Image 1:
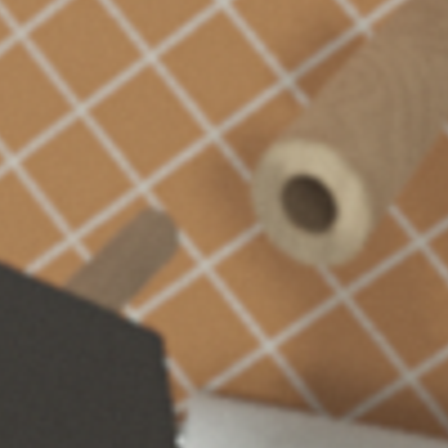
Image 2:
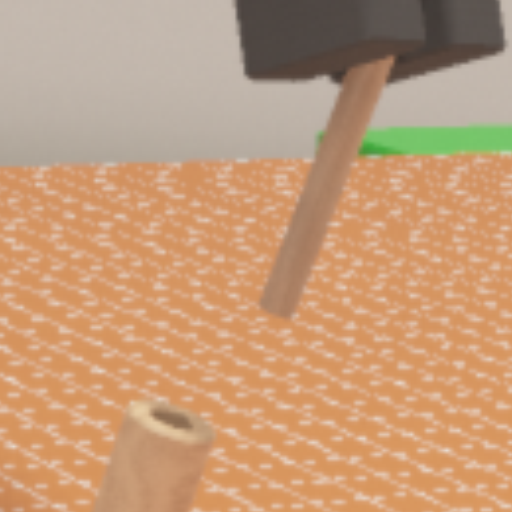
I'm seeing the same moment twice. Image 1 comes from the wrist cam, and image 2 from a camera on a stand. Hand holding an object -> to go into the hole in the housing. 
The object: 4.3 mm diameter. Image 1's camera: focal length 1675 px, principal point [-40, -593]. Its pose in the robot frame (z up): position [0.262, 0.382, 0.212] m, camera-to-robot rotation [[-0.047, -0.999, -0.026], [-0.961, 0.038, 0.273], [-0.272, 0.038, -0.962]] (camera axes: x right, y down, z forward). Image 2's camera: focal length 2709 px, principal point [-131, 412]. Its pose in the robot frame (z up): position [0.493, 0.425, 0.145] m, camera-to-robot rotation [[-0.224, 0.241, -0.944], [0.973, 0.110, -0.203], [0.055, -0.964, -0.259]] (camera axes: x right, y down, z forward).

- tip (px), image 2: [276, 310]
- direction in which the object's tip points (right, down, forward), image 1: [0.52, 0.01, 0.86]
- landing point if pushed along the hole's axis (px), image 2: [227, 447]
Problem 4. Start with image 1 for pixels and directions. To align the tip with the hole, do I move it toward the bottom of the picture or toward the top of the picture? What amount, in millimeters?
3 mm down
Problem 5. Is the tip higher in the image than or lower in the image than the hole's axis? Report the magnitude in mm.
3 mm higher
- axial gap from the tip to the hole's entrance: 17 mm
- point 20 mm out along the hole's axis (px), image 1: [228, 305]
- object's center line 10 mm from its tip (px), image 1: [101, 288]
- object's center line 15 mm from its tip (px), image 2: [323, 188]
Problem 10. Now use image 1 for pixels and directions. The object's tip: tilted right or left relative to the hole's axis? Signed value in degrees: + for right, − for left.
+1
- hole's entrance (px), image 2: [172, 418]
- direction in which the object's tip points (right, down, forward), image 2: [-0.30, 0.89, 0.35]
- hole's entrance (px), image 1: [308, 204]
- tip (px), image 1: [156, 234]
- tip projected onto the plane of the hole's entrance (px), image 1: [231, 155]
